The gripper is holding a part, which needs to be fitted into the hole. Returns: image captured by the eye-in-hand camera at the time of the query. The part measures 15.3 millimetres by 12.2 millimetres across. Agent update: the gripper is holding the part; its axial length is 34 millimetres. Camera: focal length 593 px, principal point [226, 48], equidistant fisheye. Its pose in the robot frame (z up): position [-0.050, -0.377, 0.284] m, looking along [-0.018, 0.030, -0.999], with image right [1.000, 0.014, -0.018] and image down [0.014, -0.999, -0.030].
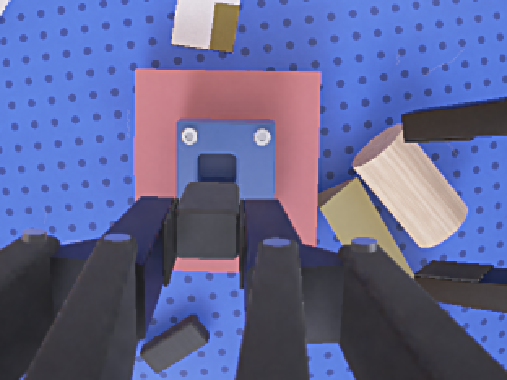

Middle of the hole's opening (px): [216, 169]
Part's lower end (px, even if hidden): [212, 202]
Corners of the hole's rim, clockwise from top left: [197, 153], [236, 154], [235, 185], [197, 184]
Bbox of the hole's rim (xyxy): [197, 153, 236, 185]
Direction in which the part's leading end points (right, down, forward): [0.02, 0.03, 1.00]
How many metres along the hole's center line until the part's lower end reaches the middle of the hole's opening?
Can't tell exactly when looking along the axis: probably 0.0550 to 0.0800 m. A look from the side would help.
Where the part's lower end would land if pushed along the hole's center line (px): [220, 160]
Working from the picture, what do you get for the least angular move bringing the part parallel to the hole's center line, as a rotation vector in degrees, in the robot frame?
[0, 0, 0]
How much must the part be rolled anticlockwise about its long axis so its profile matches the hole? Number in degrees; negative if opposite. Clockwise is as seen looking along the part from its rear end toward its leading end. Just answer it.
0
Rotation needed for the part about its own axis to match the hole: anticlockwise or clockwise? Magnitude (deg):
0 deg
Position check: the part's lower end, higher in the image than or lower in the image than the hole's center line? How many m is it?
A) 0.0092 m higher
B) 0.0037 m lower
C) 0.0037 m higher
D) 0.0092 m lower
C
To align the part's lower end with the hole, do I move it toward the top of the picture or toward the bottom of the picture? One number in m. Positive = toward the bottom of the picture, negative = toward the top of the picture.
0.0037
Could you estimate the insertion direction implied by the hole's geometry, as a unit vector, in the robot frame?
[0.00, 0.00, -1.00]
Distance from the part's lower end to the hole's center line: 0.0039 m
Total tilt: 0 deg
